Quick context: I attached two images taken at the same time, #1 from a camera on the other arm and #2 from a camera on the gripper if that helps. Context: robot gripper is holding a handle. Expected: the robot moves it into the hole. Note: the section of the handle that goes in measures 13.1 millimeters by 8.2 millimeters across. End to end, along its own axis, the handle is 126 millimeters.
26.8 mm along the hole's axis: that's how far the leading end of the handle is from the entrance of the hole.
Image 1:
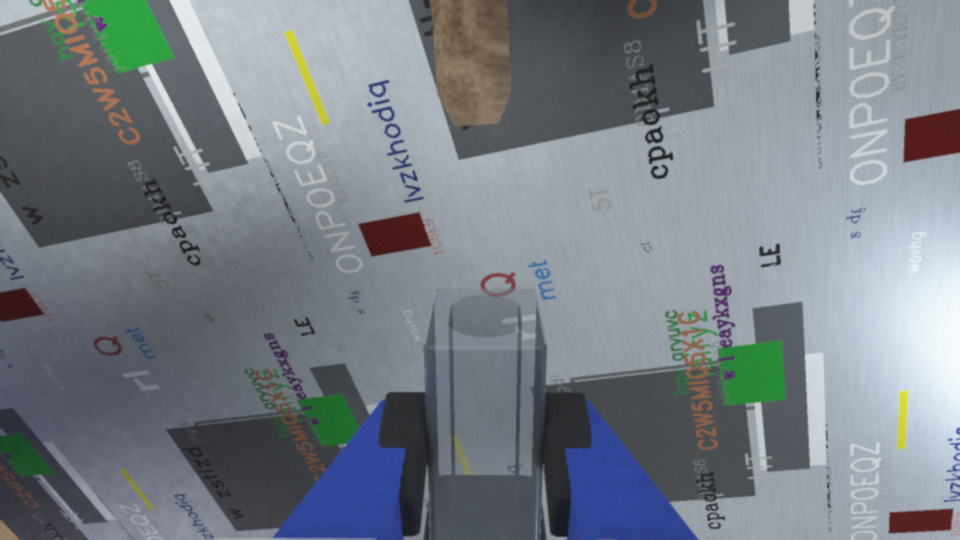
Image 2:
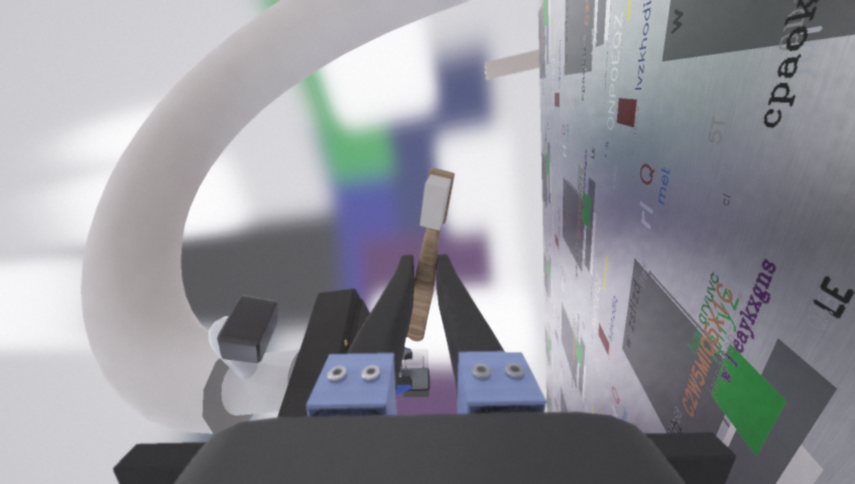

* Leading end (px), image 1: [477, 124]
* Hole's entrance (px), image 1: [485, 314]
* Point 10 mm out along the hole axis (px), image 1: [485, 248]
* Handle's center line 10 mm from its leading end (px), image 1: [472, 46]
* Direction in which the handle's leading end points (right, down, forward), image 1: [0.06, 0.97, 0.22]
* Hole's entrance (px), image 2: [413, 358]
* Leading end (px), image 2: [414, 338]
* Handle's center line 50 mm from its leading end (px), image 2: [422, 290]
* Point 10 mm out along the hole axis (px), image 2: [413, 352]
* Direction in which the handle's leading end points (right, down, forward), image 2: [-0.12, 0.78, 0.62]
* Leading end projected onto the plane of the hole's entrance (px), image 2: [416, 357]
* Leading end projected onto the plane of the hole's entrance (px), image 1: [477, 310]

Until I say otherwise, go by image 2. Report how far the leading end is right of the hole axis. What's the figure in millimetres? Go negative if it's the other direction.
1.7

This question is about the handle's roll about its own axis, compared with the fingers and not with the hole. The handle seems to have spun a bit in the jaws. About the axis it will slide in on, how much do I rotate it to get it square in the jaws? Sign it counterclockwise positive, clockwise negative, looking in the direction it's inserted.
16°

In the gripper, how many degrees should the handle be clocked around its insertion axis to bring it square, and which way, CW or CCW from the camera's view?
16° CCW

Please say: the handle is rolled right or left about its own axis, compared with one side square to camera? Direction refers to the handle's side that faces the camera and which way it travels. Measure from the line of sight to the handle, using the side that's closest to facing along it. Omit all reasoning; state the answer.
Left

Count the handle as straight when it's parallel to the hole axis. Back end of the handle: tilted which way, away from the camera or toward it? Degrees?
Away from the camera, 3°

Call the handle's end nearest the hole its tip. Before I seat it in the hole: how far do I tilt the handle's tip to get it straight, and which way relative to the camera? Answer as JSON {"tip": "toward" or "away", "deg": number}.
{"tip": "away", "deg": 3}

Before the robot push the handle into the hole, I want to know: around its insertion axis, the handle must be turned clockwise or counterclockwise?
Counterclockwise

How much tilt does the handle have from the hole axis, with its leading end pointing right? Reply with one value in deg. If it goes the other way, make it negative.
-7

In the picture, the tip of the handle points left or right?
left

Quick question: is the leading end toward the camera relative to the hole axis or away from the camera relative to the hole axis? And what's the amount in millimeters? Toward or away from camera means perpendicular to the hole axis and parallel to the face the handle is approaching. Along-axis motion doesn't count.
Away, 1.0 mm

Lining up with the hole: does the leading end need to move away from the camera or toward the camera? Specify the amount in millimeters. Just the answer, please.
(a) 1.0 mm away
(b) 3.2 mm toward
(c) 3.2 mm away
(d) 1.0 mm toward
d

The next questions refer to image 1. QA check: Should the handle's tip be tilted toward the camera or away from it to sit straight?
The tip should be tilted 7° away from the camera.
